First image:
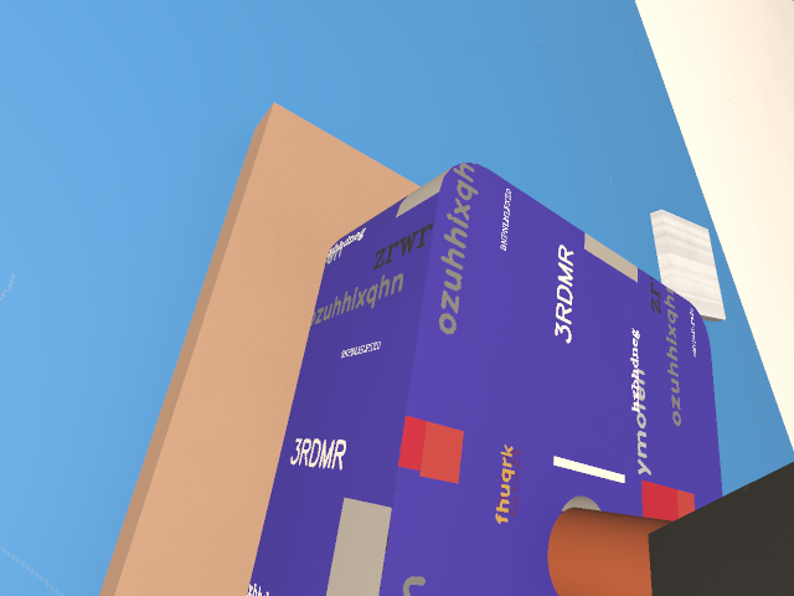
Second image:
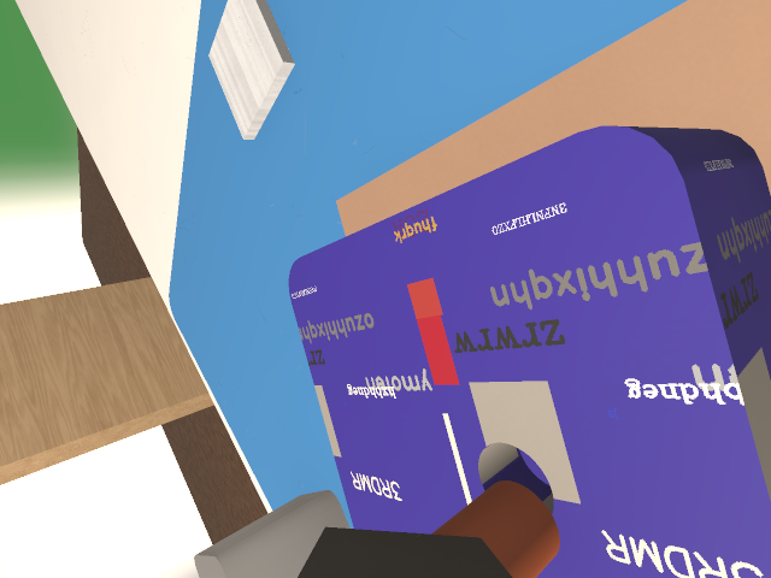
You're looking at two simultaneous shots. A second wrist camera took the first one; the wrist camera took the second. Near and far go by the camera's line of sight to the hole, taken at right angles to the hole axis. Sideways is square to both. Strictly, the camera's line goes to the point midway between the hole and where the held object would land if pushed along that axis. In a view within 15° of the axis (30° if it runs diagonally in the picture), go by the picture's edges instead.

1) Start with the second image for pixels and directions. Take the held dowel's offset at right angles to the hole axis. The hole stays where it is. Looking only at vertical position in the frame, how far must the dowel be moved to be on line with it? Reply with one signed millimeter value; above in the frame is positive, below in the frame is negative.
+4.0 mm
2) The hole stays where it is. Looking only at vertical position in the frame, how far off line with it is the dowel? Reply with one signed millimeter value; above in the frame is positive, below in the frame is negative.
-4.0 mm
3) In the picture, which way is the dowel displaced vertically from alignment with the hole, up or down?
Down
